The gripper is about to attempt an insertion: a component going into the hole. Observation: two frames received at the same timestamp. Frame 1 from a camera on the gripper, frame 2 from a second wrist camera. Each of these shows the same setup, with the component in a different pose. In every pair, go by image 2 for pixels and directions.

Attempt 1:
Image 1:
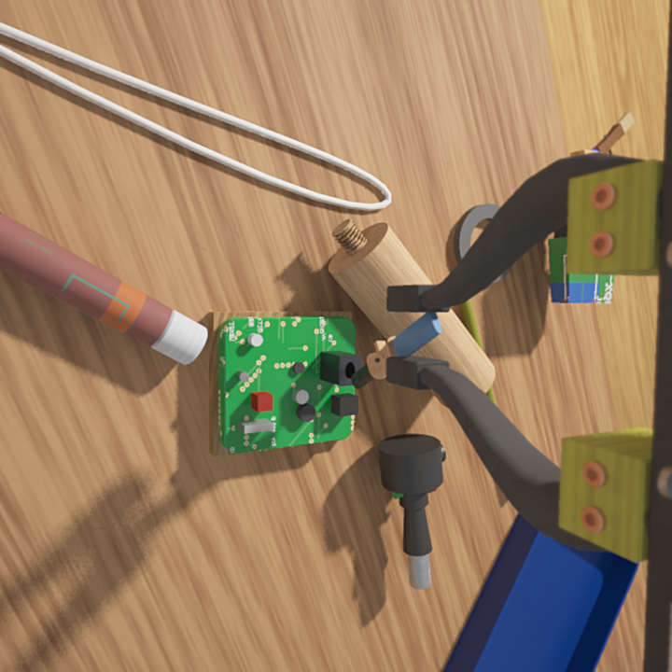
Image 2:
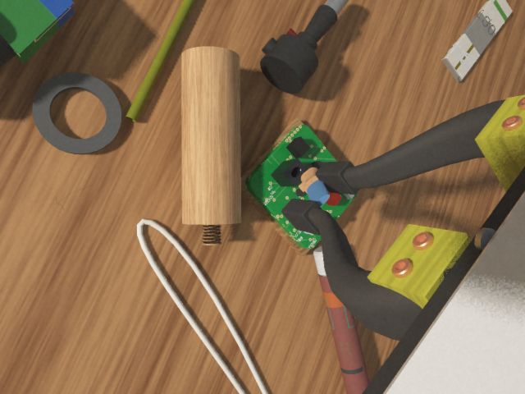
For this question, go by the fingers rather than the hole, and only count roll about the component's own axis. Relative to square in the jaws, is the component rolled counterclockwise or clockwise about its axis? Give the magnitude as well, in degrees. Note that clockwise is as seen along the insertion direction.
0°
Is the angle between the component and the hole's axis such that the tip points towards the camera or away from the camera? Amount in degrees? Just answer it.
26° away
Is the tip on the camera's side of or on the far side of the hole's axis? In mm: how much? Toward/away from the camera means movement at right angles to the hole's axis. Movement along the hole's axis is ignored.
3.2 mm to the far side

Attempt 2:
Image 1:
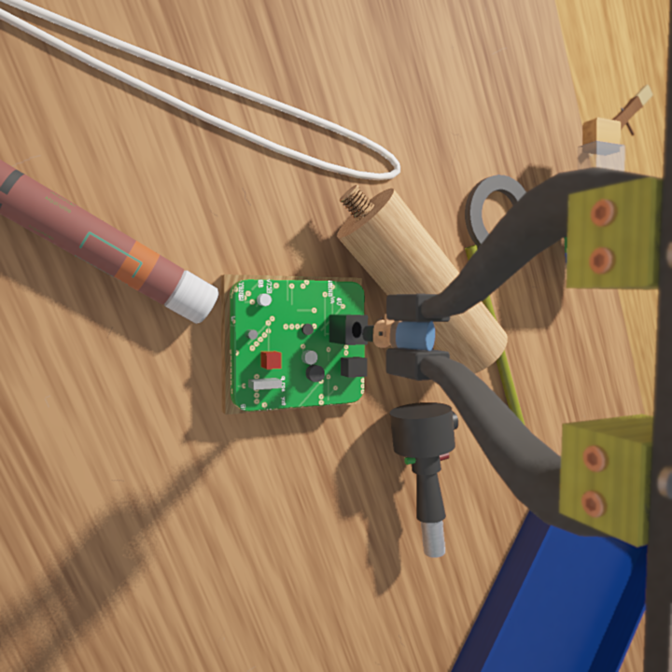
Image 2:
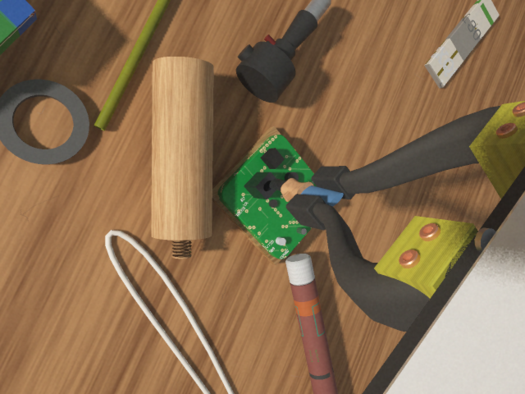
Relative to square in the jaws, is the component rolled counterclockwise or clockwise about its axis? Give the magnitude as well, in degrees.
5° clockwise
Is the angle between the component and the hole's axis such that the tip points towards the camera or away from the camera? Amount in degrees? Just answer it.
3° towards
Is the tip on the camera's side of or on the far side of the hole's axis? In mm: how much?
0.1 mm to the camera's side

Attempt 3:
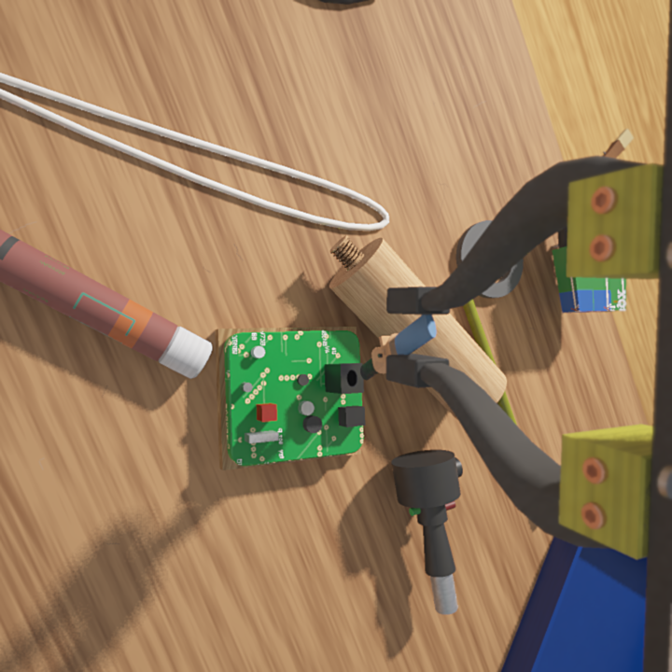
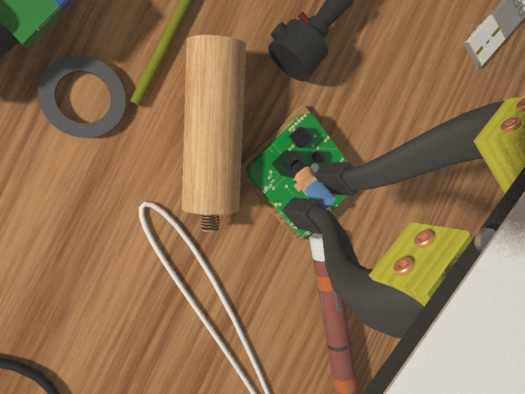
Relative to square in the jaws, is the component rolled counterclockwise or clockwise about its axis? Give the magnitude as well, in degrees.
1° counterclockwise
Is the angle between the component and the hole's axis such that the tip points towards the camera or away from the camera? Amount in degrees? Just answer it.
9° away
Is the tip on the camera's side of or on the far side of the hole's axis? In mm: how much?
2.7 mm to the camera's side

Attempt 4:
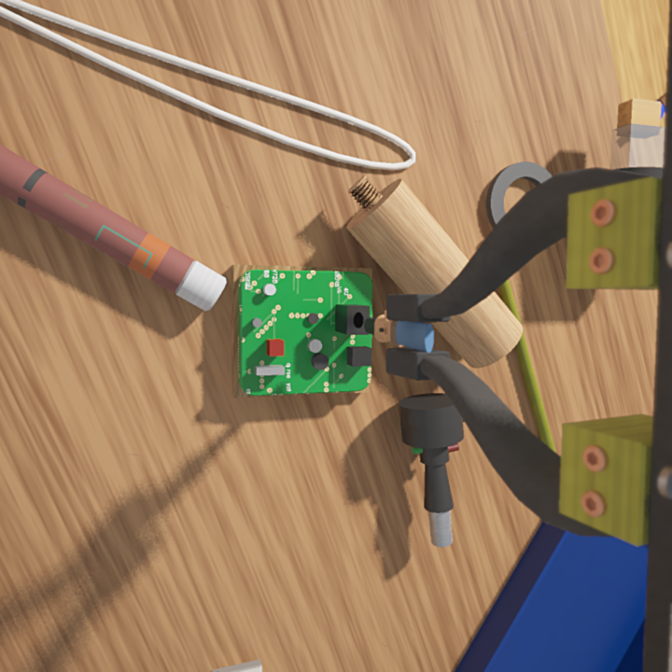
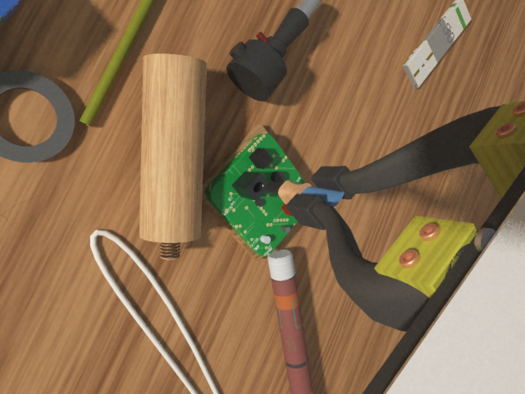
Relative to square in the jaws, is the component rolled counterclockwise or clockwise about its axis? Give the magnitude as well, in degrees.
0°
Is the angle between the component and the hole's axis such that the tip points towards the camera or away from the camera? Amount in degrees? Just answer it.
0°
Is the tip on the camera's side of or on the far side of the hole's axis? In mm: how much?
0.2 mm to the far side

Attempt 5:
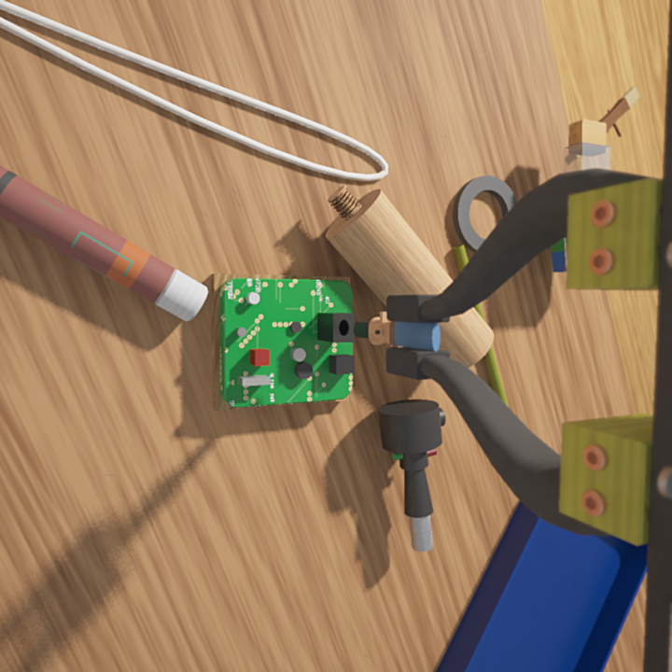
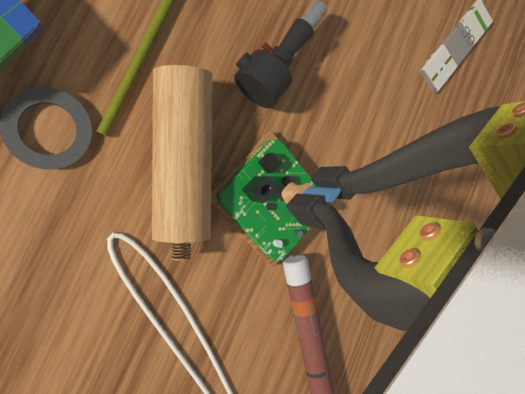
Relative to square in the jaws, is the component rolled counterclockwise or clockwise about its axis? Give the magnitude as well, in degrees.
0°
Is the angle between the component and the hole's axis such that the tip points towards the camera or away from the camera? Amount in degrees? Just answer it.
0°
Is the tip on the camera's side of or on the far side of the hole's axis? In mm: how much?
0.0 mm

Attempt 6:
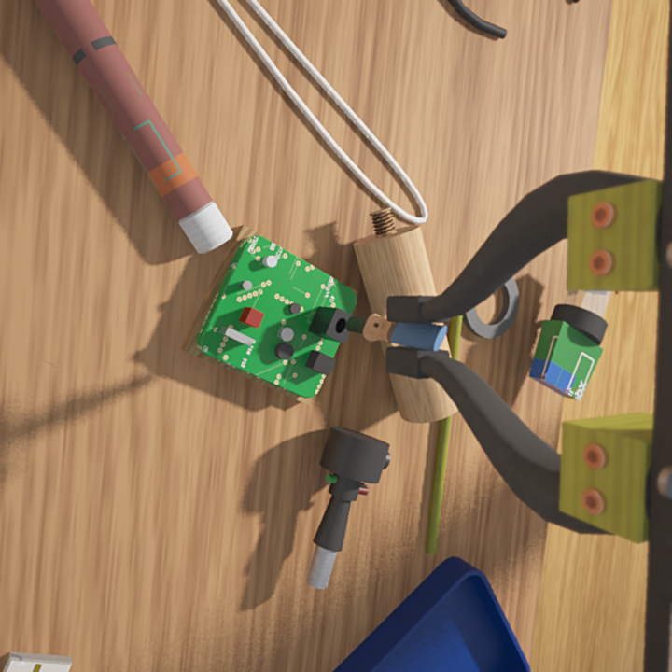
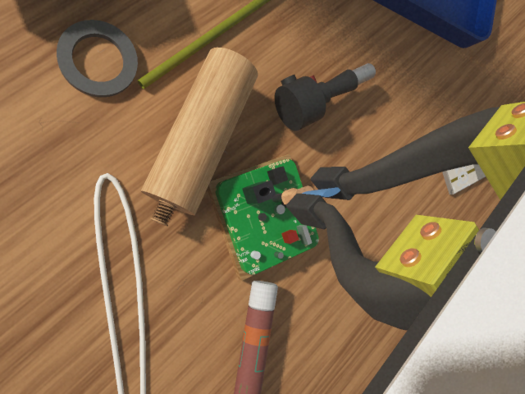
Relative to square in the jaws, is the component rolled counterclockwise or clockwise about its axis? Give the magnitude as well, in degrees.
26° clockwise
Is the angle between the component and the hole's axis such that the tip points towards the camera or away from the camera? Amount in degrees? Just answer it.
0°
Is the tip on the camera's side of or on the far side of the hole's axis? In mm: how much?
0.8 mm to the far side
